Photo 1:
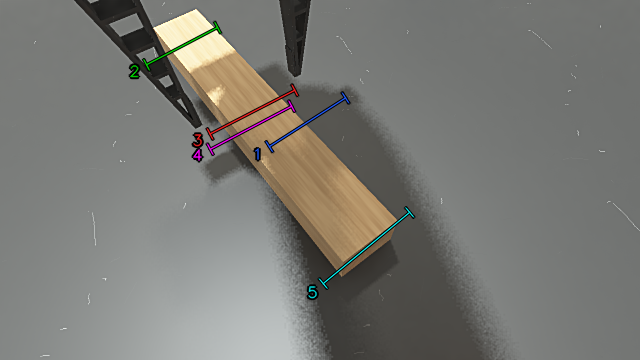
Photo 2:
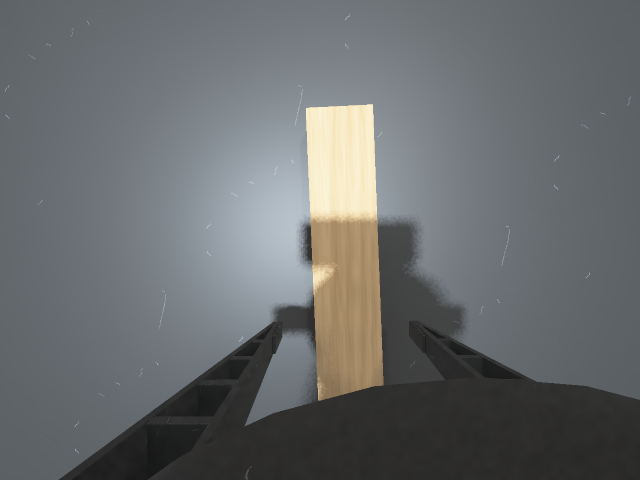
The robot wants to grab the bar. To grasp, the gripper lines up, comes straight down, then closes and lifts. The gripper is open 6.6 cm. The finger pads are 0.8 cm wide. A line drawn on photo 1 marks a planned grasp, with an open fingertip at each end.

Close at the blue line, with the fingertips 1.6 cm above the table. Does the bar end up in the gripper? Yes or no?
No

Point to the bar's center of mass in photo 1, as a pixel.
[256, 119]
